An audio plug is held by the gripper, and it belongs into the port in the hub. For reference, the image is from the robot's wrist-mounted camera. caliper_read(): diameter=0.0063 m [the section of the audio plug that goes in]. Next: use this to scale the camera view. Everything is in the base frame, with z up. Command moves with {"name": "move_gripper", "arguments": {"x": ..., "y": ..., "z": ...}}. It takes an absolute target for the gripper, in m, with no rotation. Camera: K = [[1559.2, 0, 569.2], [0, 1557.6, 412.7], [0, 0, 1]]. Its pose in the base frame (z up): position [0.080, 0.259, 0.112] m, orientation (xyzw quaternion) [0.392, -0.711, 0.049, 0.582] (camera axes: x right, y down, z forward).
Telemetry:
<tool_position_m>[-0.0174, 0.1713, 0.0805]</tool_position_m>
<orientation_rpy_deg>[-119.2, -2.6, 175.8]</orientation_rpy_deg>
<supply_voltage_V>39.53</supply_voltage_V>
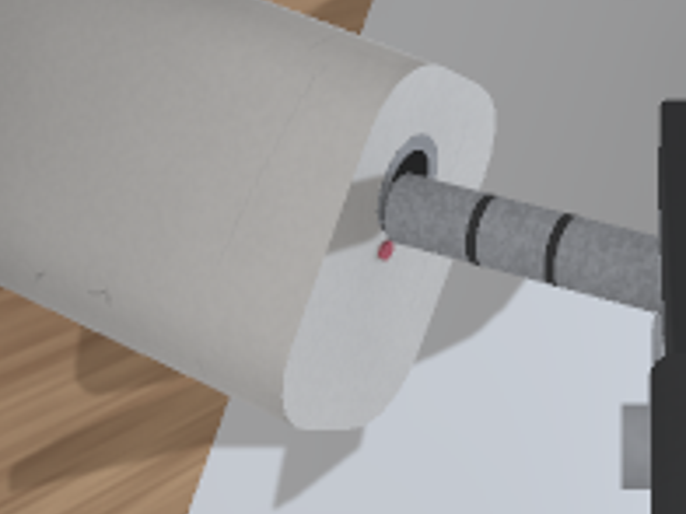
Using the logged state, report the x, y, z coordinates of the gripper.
[-0.0174, 0.1713, 0.0805]
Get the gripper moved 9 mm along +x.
{"name": "move_gripper", "arguments": {"x": -0.0084, "y": 0.1713, "z": 0.0805}}
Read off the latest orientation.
[-119.2, -2.6, 175.8]
